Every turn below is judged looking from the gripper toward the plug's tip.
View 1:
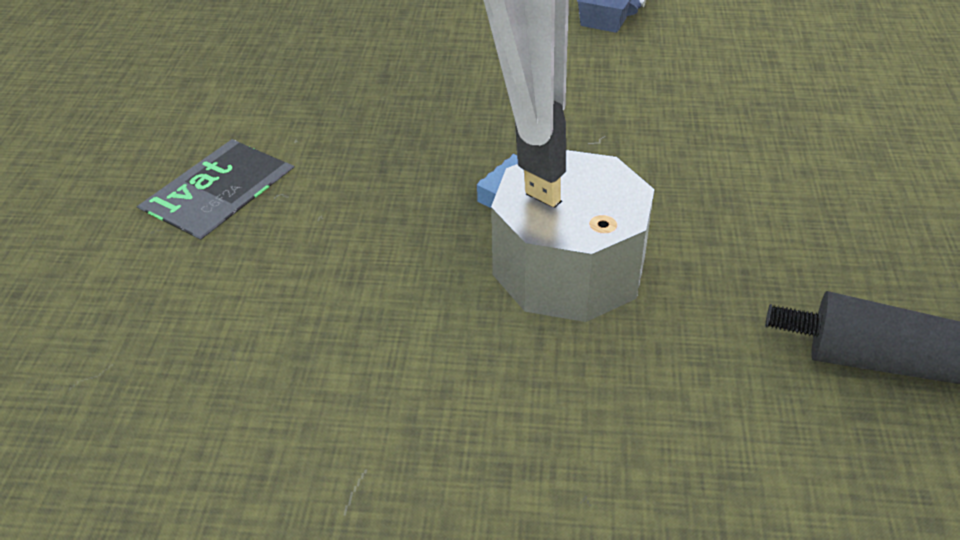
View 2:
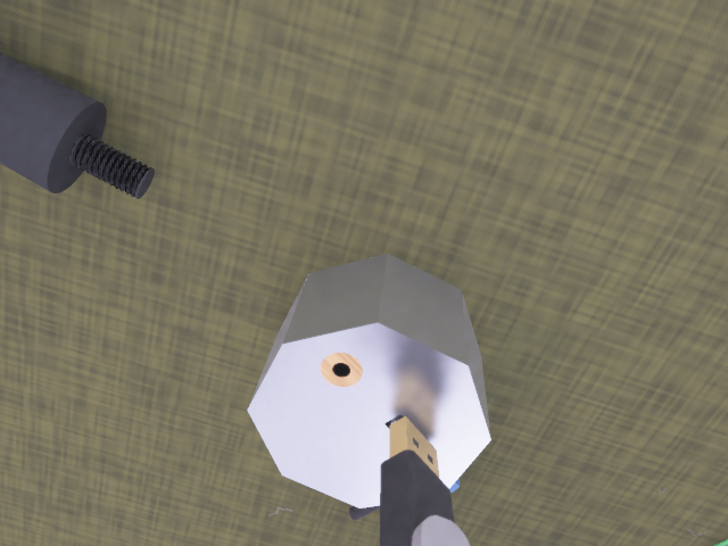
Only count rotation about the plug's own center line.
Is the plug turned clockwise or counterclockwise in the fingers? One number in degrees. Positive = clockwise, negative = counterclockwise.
22
